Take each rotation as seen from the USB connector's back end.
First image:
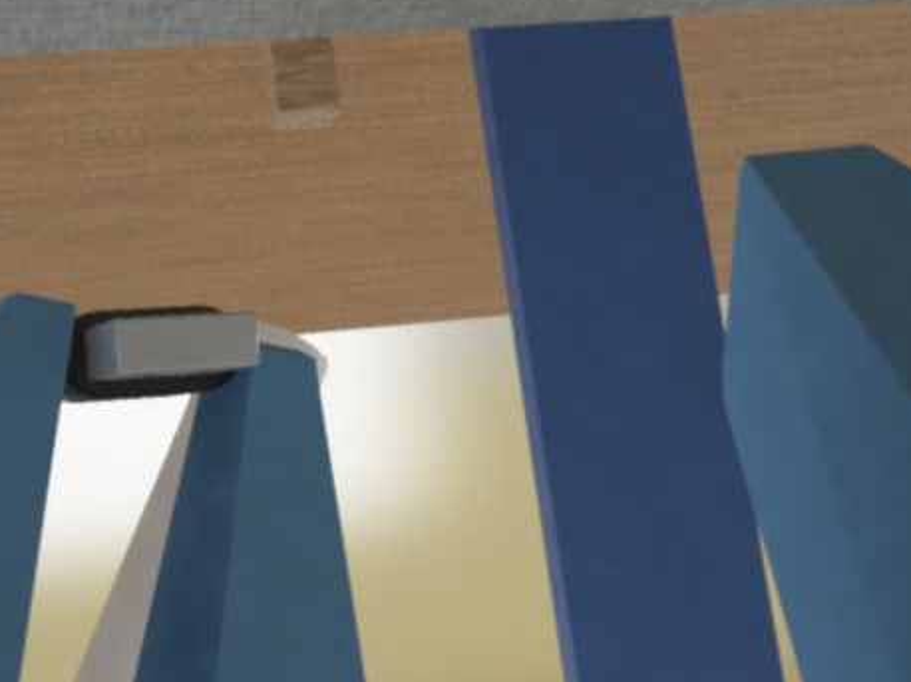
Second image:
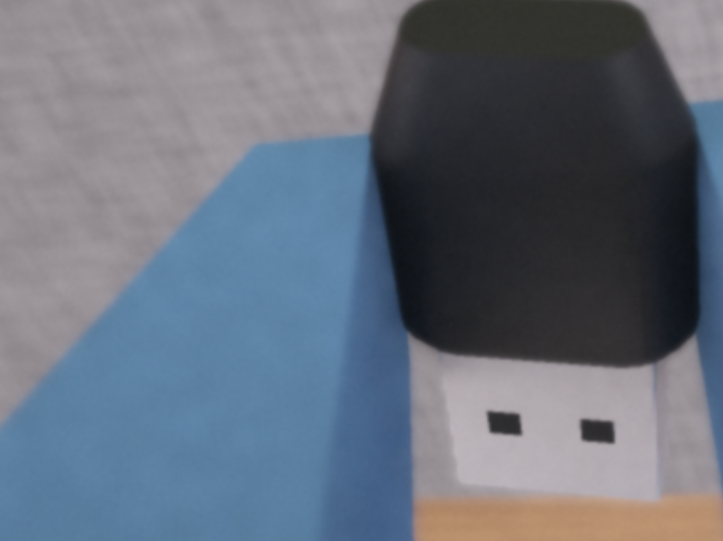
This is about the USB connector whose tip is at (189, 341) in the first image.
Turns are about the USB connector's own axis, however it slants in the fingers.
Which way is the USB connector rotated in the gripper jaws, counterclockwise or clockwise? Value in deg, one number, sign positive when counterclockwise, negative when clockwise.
-15
